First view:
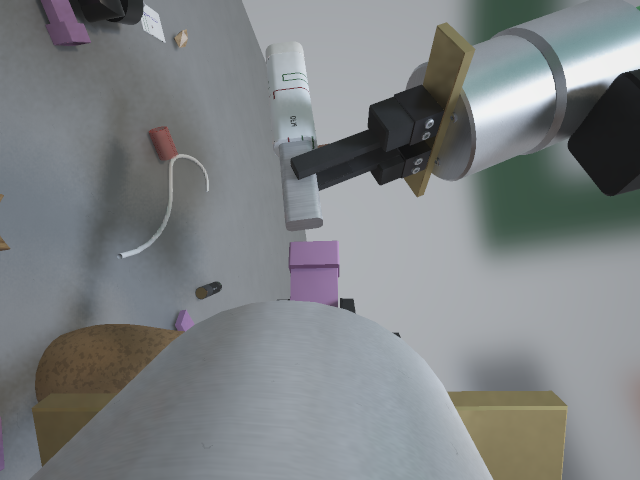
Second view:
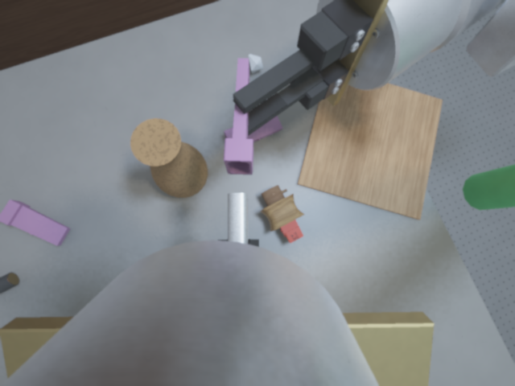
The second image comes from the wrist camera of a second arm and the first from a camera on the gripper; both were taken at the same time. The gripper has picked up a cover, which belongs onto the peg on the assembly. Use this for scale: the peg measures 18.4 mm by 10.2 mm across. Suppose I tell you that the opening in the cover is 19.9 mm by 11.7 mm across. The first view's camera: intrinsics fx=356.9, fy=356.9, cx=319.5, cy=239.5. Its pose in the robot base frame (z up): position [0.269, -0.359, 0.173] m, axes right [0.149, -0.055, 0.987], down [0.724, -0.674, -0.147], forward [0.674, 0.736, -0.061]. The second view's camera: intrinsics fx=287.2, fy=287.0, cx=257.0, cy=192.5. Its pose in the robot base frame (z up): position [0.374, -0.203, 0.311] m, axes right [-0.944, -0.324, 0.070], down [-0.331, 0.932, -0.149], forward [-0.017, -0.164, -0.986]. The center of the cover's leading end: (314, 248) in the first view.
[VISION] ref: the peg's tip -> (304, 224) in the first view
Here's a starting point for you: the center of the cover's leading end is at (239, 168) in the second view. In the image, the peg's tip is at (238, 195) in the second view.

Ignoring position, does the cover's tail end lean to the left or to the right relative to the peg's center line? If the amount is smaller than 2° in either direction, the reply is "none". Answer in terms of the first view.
Left

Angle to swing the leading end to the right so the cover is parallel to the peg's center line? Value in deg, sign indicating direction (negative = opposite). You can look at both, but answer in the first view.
-7
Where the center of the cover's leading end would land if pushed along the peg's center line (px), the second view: (239, 194)
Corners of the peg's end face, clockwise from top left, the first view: (284, 221), (322, 216), (323, 227), (287, 232)
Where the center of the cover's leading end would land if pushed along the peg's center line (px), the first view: (311, 222)
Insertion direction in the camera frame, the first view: [-0.12, -0.88, 0.47]
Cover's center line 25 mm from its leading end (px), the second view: (241, 125)
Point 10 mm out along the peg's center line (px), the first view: (306, 242)
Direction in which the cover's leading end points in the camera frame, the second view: [-0.03, 0.97, -0.25]
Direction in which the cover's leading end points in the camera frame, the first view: [0.00, -0.86, 0.50]
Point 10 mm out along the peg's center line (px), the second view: (238, 177)

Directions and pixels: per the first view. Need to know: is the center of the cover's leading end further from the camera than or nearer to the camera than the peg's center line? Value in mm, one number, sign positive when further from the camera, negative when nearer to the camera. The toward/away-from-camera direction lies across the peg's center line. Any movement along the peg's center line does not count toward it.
-1

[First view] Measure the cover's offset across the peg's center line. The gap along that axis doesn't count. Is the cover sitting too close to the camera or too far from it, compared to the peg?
Too close
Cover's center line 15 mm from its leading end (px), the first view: (314, 277)

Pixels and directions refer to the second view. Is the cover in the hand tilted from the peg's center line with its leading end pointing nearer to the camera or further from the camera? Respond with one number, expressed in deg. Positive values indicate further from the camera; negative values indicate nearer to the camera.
-7
